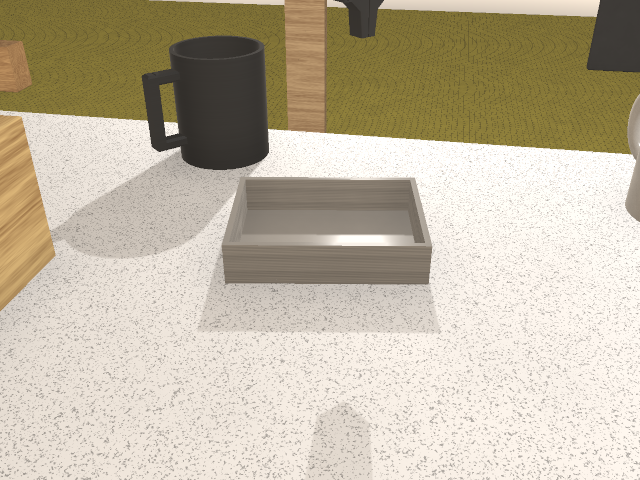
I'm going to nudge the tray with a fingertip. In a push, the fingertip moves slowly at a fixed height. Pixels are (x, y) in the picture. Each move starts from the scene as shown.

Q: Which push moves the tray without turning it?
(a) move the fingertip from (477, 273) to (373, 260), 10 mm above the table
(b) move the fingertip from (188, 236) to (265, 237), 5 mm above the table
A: (b)

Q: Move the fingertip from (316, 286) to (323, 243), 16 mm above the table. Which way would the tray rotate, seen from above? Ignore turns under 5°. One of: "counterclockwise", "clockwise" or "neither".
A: neither

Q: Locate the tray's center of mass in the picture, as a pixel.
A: (327, 232)

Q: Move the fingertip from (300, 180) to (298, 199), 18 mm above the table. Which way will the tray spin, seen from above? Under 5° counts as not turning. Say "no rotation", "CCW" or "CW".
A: CCW

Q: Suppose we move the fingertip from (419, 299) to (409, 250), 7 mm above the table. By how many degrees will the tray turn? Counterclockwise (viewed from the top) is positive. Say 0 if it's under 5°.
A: 23

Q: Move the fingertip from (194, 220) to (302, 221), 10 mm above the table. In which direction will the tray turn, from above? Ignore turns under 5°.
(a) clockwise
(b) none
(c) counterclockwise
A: a

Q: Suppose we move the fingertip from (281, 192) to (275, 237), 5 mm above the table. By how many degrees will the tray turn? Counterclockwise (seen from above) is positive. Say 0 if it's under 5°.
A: 35

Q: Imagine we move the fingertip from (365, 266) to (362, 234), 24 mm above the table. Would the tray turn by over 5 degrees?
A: Yes.

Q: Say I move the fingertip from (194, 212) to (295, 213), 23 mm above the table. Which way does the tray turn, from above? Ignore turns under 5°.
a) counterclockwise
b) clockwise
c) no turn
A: c
